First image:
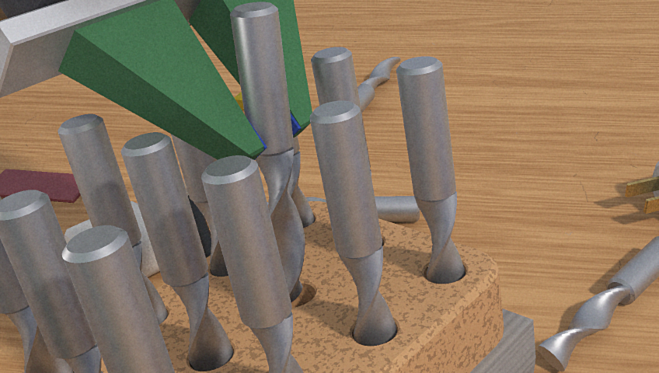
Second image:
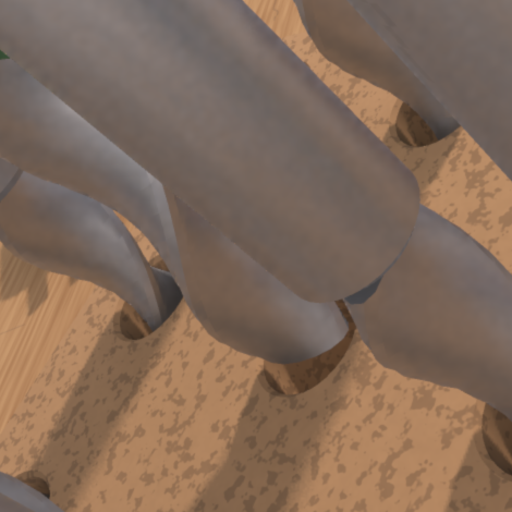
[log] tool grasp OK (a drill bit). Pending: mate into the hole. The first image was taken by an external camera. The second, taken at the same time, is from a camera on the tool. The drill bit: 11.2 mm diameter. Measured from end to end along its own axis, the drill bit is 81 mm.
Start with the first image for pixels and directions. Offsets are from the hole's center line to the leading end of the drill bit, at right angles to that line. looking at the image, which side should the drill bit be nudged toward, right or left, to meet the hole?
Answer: right
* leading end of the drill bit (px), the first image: [291, 293]
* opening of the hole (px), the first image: [294, 293]
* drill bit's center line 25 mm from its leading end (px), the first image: [281, 215]
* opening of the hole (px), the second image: [305, 338]
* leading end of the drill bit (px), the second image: [305, 340]
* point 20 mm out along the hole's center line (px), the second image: [168, 228]
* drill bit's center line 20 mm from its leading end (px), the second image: [168, 218]
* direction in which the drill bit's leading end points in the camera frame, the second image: [0.62, 0.64, 0.45]
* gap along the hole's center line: 0.4 mm
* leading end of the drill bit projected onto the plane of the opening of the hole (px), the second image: [308, 342]
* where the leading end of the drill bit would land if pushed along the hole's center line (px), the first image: [291, 294]
